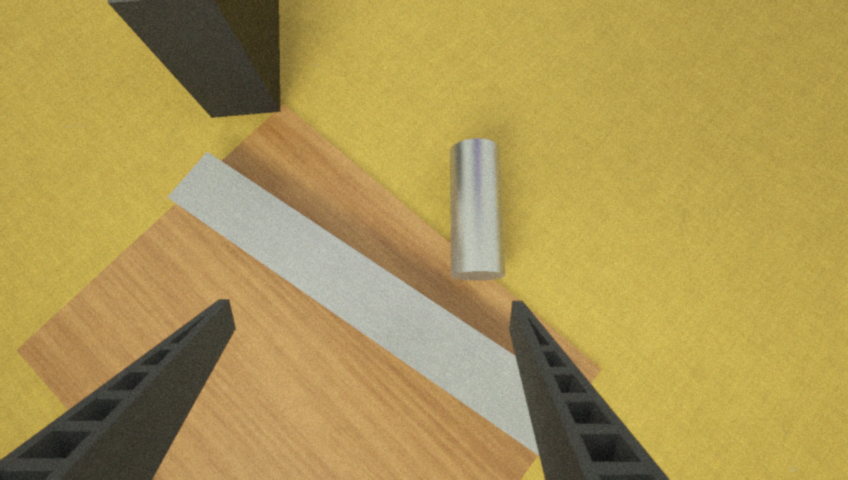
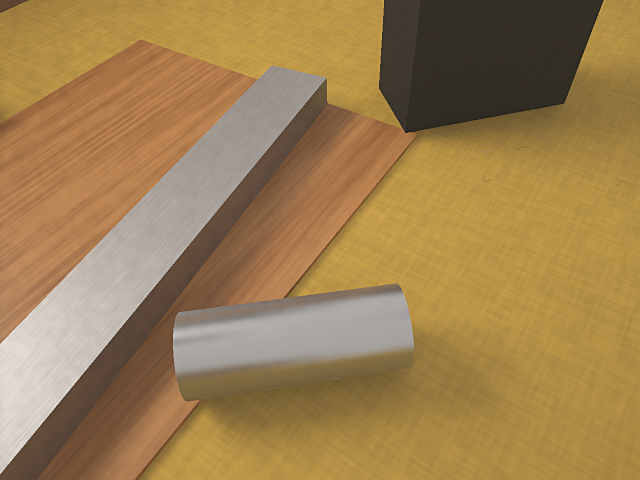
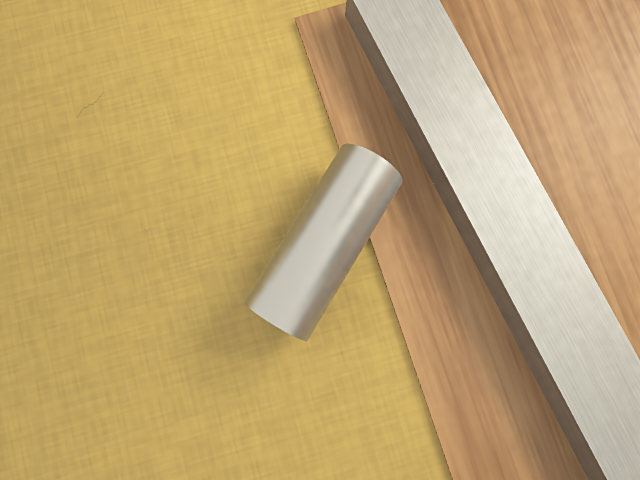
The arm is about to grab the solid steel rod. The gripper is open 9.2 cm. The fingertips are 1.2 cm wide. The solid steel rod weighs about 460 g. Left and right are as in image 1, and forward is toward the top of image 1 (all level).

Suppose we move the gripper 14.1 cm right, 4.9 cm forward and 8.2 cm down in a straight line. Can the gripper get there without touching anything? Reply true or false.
true
